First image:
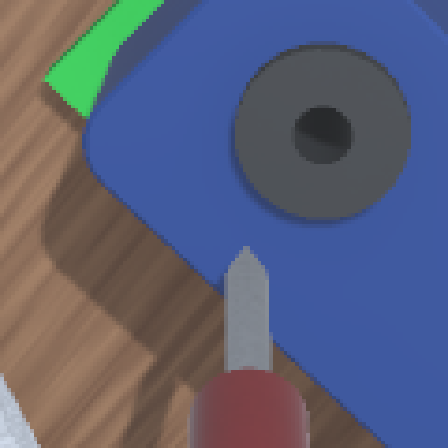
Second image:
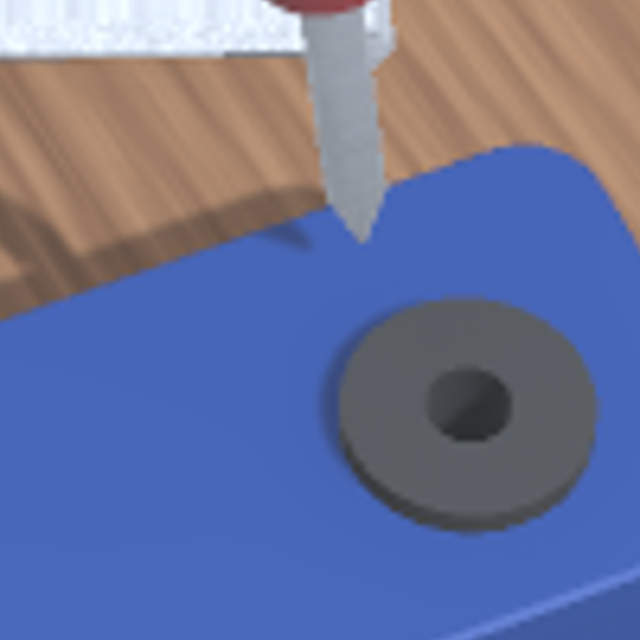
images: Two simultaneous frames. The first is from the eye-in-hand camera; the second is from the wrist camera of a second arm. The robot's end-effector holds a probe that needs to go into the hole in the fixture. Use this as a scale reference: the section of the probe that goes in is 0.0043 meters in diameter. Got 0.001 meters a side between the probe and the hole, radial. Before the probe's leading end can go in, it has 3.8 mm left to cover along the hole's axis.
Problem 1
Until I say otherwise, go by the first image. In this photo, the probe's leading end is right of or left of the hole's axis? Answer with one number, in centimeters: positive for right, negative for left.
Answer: -0.65

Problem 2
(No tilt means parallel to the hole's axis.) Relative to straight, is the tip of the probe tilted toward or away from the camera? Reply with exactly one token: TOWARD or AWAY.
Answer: TOWARD

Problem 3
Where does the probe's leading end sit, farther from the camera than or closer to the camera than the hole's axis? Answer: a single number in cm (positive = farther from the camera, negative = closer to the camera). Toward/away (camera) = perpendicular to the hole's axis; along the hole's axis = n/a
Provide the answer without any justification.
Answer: 1.18

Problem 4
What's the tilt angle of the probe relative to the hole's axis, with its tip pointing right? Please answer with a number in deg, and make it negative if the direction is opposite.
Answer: -4

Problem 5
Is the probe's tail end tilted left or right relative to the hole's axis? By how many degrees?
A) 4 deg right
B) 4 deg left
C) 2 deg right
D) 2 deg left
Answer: A
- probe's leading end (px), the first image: (246,249)
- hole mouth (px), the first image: (322,135)
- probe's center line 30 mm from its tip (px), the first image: (248,399)
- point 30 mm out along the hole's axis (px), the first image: (316,238)
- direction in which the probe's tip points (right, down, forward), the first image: [-0.04, -0.53, 0.85]
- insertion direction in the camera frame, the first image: [0.02, -0.43, 0.90]
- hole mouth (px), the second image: (468,404)
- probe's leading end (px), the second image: (362,239)
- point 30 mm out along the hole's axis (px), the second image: (498,153)
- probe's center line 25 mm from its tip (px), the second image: (333,28)
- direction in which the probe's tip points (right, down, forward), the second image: [0.11, 0.50, 0.86]
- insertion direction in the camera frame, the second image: [-0.01, 0.52, 0.85]
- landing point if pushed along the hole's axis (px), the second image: (360,269)
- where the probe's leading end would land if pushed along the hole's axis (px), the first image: (248,236)
